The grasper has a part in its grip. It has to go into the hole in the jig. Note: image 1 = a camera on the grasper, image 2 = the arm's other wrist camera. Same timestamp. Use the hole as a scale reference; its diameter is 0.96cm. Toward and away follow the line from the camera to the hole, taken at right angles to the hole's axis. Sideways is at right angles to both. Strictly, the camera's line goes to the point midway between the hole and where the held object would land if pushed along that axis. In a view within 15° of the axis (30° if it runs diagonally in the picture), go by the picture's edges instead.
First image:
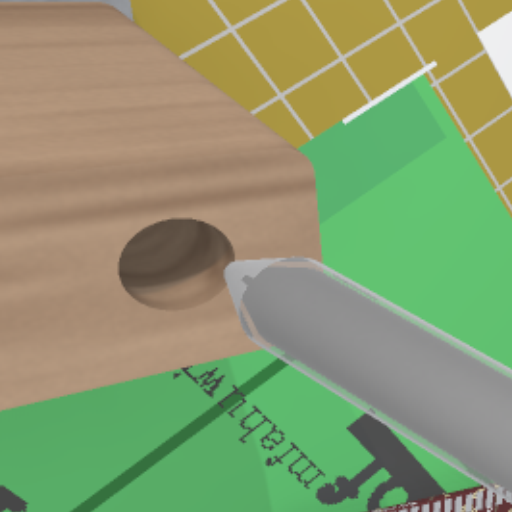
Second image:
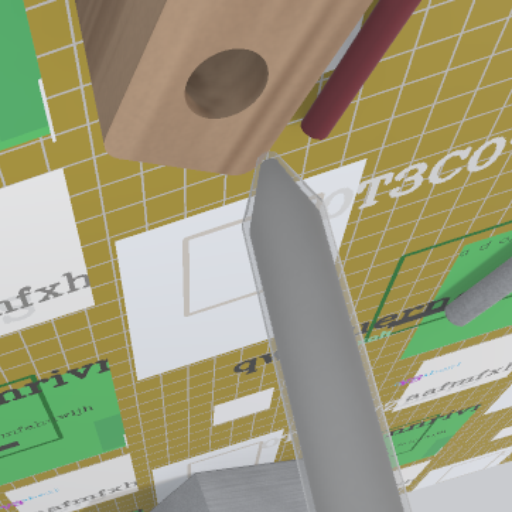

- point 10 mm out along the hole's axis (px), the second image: (246, 147)
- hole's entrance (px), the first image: (179, 265)
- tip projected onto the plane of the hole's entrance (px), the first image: (190, 228)
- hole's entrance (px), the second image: (226, 85)
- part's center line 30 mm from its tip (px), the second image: (333, 411)
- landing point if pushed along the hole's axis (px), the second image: (247, 100)
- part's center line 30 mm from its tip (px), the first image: (465, 407)
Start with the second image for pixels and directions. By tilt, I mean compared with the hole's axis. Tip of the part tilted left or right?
Right
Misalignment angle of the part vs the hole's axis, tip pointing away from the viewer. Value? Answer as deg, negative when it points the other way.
-7.8
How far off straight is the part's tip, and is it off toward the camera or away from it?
7.8°, toward the camera
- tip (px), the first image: (236, 272)
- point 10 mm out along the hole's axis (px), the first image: (227, 312)
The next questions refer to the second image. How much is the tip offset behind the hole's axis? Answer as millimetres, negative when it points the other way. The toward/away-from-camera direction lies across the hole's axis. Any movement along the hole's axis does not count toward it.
3.4
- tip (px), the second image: (267, 157)
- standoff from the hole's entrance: 9.4 mm
